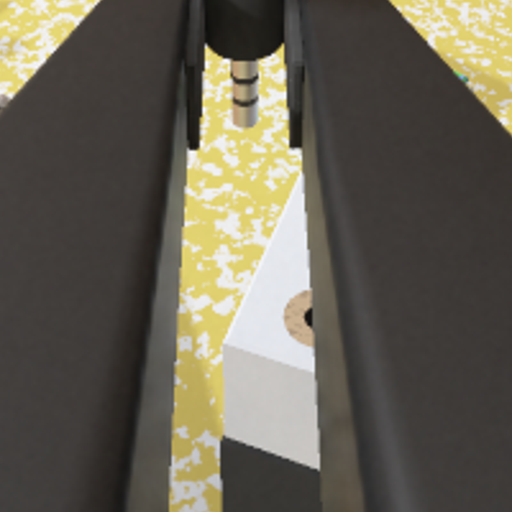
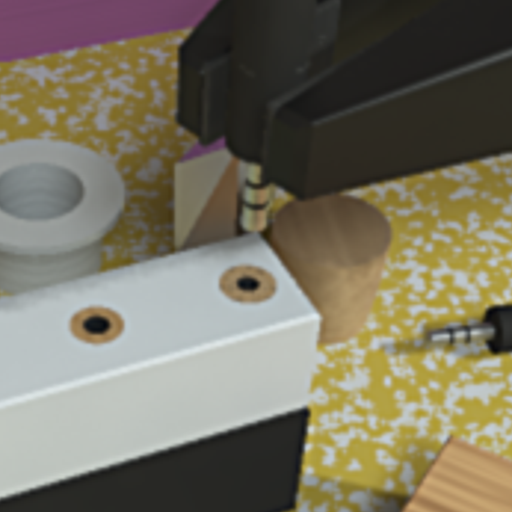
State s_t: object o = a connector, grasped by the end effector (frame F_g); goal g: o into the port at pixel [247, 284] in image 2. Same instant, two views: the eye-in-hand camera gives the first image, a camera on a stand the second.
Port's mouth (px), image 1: (318, 317)
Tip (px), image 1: (244, 122)
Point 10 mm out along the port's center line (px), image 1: (320, 265)
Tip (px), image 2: (253, 226)
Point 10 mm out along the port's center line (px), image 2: (252, 234)
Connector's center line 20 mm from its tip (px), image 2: (265, 104)
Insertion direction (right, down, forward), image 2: [-0.02, 0.65, 0.76]
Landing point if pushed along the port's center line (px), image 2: (241, 350)
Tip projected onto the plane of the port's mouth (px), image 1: (245, 249)

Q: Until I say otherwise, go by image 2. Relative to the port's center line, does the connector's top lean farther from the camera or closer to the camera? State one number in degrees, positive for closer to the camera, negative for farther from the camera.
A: 0

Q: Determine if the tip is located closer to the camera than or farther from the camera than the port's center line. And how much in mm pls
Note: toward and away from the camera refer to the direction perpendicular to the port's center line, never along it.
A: 15 mm closer

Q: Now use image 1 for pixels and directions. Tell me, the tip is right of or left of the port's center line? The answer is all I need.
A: Left

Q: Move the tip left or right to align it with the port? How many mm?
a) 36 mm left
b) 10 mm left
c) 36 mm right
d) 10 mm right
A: d
